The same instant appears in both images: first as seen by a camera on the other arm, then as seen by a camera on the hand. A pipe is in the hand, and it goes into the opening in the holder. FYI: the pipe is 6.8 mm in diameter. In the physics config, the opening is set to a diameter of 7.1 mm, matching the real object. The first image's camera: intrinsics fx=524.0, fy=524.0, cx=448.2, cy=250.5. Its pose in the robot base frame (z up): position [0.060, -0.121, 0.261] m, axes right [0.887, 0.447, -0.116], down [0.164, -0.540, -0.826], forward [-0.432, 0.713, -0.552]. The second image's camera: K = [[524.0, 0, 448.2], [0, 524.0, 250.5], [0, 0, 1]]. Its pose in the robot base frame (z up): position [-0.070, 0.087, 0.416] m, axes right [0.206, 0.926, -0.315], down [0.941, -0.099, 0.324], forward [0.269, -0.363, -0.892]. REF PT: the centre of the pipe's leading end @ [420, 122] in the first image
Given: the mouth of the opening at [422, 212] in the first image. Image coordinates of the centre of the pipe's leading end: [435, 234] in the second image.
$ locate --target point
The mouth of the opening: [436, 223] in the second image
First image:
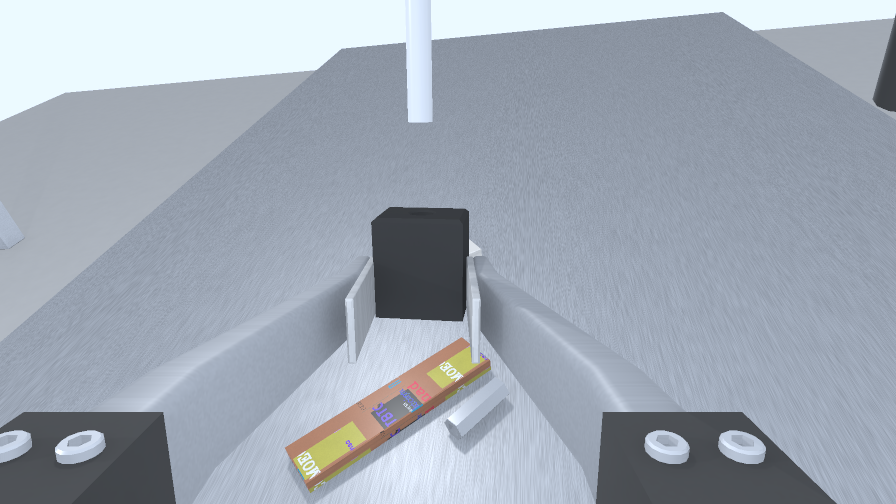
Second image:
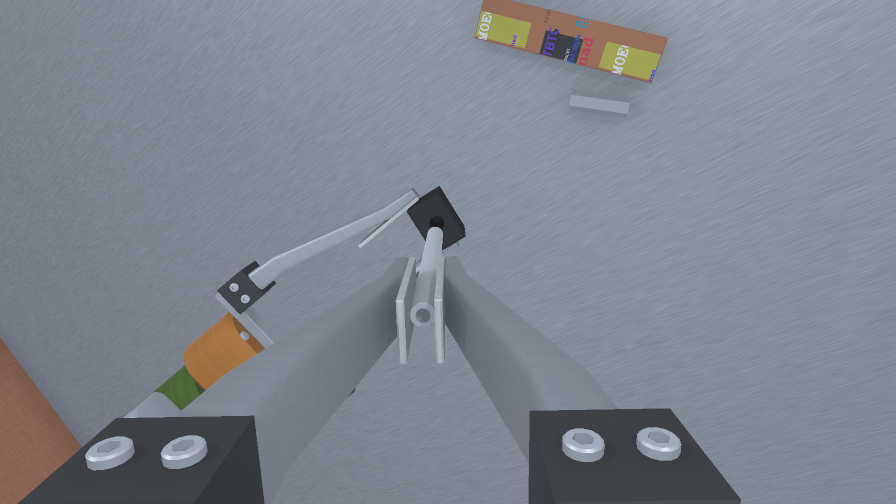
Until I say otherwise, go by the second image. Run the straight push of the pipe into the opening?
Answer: Yes. It's lined up and straight, so push it straight in.

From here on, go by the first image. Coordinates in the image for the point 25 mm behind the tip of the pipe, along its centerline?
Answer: [418, 25]

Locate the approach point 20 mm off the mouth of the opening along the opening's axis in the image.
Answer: [420, 142]

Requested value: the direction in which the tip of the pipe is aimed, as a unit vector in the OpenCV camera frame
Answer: [0.01, 0.96, 0.27]

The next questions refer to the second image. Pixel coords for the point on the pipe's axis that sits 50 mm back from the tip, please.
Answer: [430, 263]

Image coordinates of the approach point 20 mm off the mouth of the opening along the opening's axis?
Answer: [435, 231]

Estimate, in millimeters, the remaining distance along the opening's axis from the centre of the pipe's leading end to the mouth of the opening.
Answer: 25.6 mm

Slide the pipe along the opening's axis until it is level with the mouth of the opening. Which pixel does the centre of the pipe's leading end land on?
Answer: [436, 223]

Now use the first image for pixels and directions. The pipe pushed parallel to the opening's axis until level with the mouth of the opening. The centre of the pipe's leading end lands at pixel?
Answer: [422, 212]
